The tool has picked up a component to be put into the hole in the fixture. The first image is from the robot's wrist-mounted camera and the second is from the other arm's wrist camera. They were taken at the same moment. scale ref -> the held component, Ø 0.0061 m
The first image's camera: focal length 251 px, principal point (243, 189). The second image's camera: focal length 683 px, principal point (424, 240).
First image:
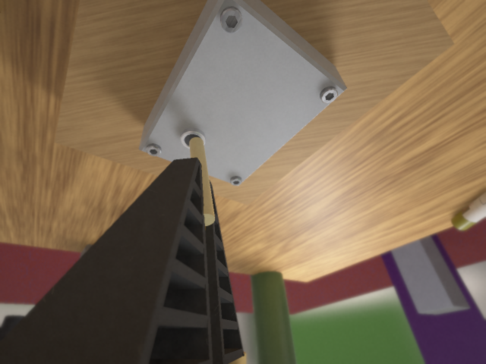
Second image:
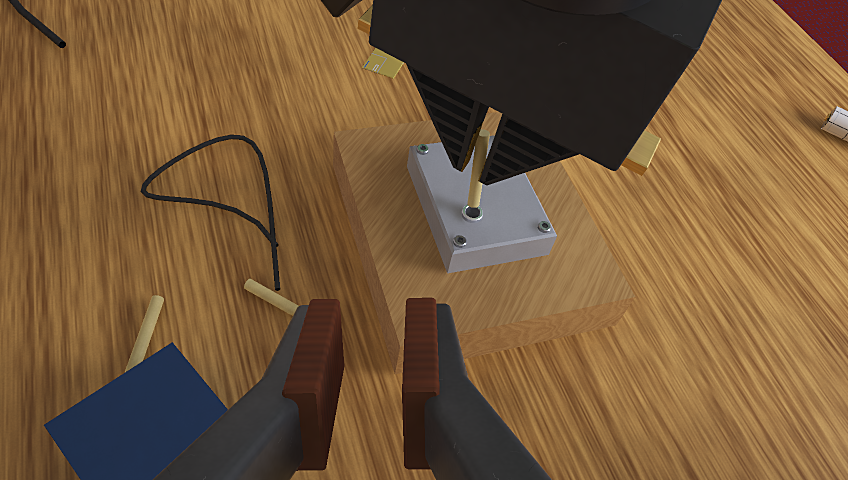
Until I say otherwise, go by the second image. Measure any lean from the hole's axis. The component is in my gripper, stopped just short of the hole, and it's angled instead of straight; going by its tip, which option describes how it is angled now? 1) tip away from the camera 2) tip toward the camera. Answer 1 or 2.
2
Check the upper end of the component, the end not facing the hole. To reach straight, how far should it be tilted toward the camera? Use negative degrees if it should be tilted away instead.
10°
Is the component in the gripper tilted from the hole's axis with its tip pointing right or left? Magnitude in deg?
6° right
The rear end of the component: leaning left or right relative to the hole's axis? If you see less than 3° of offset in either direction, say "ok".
Left
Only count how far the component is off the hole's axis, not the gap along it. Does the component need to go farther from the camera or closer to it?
Closer to the camera, by 2 mm.
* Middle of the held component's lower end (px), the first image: (196, 143)
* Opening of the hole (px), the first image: (193, 141)
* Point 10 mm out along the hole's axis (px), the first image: (192, 157)
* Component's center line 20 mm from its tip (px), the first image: (200, 173)
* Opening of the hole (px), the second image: (472, 211)
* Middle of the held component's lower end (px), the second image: (473, 203)
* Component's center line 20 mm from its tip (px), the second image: (477, 171)
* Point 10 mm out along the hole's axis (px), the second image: (476, 198)
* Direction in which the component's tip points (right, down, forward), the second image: [-0.06, 0.75, 0.66]
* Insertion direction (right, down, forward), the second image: [-0.12, 0.60, 0.79]
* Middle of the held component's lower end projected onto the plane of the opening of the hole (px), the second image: (472, 207)
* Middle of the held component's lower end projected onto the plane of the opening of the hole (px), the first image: (196, 138)
